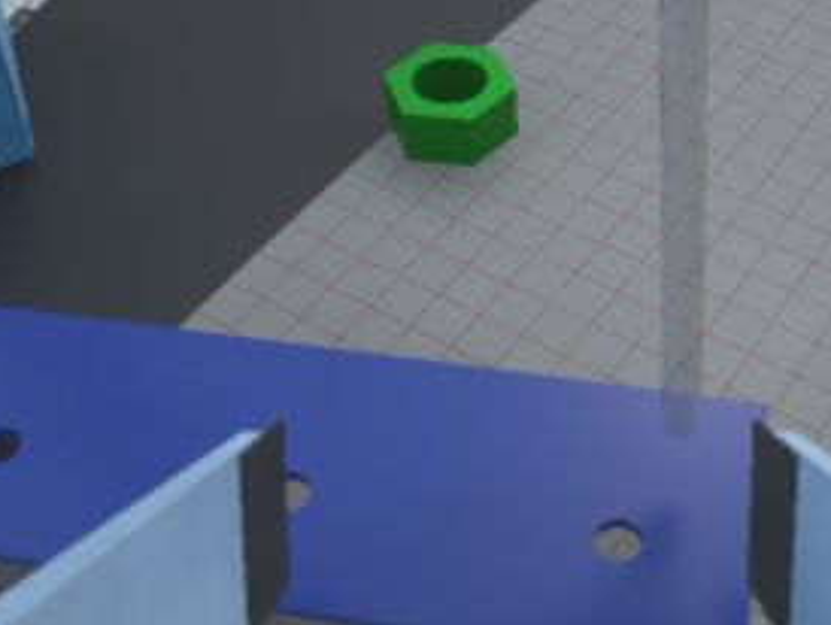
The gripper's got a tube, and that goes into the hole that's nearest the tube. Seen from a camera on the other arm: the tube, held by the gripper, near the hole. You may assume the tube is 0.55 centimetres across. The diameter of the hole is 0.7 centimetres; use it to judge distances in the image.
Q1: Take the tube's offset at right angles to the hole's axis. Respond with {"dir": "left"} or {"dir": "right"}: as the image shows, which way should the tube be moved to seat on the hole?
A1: {"dir": "left"}
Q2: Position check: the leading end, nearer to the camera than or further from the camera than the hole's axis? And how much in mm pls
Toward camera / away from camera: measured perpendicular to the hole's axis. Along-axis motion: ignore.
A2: 13 mm further
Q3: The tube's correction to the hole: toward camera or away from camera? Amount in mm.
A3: Toward camera, 13 mm.
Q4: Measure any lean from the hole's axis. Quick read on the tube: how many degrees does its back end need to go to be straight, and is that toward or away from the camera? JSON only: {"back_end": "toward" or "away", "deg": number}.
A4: {"back_end": "toward", "deg": 11}
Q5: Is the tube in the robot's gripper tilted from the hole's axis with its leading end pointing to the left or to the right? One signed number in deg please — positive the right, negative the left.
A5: 5
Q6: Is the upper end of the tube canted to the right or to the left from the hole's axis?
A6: left
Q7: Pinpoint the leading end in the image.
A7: (680, 425)
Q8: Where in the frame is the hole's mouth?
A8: (618, 540)
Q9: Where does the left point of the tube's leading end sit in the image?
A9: (661, 423)
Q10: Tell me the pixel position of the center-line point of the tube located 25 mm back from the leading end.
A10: (682, 278)
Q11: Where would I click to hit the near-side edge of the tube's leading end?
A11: (678, 438)
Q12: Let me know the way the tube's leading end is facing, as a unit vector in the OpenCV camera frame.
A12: [0.07, 0.75, 0.66]
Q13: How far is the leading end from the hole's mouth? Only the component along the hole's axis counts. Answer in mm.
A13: 12 mm
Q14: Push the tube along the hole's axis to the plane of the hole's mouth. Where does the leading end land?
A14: (673, 473)
